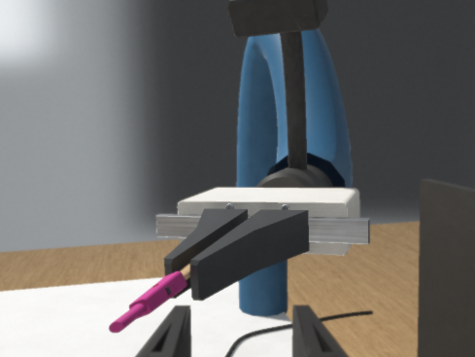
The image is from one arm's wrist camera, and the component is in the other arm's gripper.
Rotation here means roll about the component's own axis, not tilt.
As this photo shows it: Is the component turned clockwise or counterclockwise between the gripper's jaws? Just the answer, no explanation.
Counterclockwise
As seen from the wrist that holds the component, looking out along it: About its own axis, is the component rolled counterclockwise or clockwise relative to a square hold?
Clockwise
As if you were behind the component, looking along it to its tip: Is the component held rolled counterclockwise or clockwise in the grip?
Clockwise
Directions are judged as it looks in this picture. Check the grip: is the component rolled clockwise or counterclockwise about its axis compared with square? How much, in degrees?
Counterclockwise, 24°
